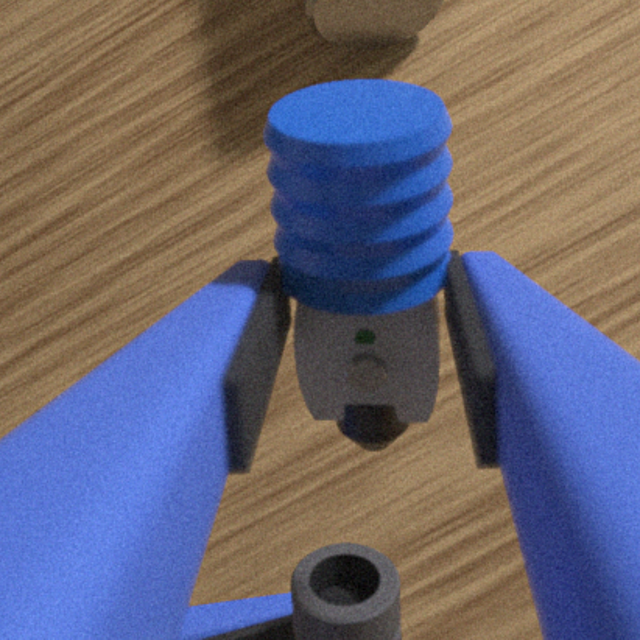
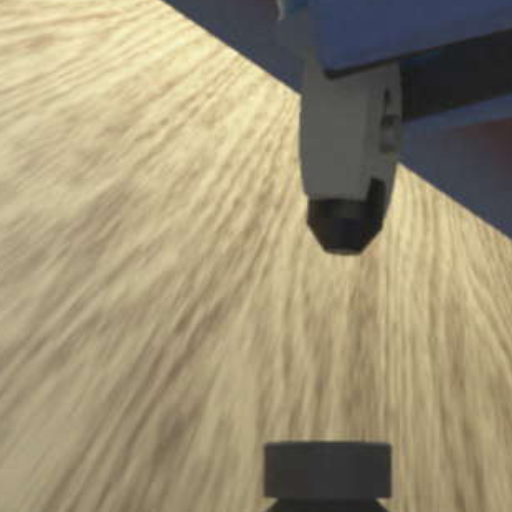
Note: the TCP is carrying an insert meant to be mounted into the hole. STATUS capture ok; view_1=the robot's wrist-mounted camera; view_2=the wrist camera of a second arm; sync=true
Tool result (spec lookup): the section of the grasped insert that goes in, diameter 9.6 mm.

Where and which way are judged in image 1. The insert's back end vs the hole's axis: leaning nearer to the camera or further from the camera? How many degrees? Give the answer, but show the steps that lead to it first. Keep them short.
If it were straight, the insert would be seen about 55° from end-on
It's seen about 50° from end-on
Its back end leans 55 - 50 = 5° nearer to the camera, so its leading end points further from the camera
Answer: 5° nearer

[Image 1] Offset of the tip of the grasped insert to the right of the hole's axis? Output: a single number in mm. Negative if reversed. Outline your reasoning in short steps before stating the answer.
Leading end at (374, 439), hole at (344, 579)
Gap along the axis ≈ 23.4 mm
Pushed straight in, it lands at (379, 582)
Its miss has a component of 34.2 px to the right
Scale that way ≈ 7.22 px/mm
Offset = 34.2 / 7.22 = 4.7 mm
Answer: 4.7

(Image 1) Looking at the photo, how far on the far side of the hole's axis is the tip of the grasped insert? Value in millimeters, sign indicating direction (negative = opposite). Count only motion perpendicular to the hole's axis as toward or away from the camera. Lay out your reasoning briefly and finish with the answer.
Image 1: leading end at (374, 439), hole at (344, 579)
Image 2: leading end at (342, 252), hole at (327, 442)
Let g be the gap along the axis, d the offset away from image 1's camera, and s the offset to the right in image 1
s ≈ 4.7 mm
In image 1 it looks 16.6 mm out along the axis: 0.74 g + 0.67 d - 0.01 s = 16.6
In image 2 it looks 1.7 mm across the axis (right is positive): -0.99 d + 0.17 s = 1.7
Solving: g = 23.3 mm, d = -0.9 mm
Answer: -0.9

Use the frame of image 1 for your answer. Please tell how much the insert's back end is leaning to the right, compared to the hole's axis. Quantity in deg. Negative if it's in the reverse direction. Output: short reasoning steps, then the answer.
Leading end at (374, 439)
30 mm back along its center line: (363, 236)
If it were straight, that would be at (366, 227)
The difference has a component of 4.5 px to the left
At about 8.45 px/mm, that's 4.5 / 8.45 = 0.5 mm
Its back end leans asin(0.5 / 30) = 1° that way, so its leading end points to the right
Answer: -1
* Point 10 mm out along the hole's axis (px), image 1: (341, 520)
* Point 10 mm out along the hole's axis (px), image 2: (327, 358)
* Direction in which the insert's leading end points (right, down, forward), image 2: [-0.08, 1.00, 0.03]
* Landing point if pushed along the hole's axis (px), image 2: (341, 443)

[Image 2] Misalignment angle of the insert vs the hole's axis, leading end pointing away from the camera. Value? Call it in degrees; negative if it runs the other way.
2

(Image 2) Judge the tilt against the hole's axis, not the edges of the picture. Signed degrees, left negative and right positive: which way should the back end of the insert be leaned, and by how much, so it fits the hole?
-4°

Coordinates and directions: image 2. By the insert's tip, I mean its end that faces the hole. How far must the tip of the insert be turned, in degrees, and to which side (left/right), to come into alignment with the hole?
4 degrees, right
